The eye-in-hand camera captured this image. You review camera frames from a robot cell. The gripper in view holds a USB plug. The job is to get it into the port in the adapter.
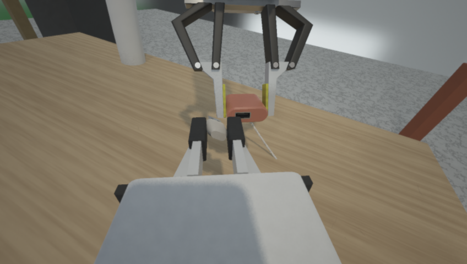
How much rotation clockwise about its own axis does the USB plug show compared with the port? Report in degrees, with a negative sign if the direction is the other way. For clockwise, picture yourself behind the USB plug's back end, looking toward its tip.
26

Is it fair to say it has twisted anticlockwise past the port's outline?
No

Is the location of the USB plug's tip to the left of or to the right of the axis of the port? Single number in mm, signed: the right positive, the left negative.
-25.5

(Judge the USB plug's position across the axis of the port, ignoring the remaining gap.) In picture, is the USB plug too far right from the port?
No

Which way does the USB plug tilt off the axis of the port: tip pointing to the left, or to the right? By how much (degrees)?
6 degrees left

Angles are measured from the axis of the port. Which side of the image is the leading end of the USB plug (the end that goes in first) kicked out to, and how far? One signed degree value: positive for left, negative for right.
6°

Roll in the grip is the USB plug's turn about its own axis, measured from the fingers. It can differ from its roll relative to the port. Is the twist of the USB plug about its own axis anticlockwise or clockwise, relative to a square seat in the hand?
clockwise

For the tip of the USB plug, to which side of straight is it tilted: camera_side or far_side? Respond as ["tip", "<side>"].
["tip", "far_side"]

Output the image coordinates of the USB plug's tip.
[213, 120]

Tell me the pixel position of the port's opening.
[242, 115]

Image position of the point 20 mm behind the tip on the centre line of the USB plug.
[216, 128]

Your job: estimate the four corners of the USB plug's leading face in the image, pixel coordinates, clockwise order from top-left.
[208, 115], [220, 120], [218, 125], [205, 120]

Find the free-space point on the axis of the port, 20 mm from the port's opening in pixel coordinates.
[247, 126]

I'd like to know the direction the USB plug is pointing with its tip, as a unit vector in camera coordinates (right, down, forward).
[-0.20, -0.36, 0.91]

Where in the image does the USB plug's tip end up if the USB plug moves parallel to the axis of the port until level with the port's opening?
[213, 119]

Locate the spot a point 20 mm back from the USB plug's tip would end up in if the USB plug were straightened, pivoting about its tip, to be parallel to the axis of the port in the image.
[214, 132]

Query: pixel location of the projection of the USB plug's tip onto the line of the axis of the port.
[242, 115]
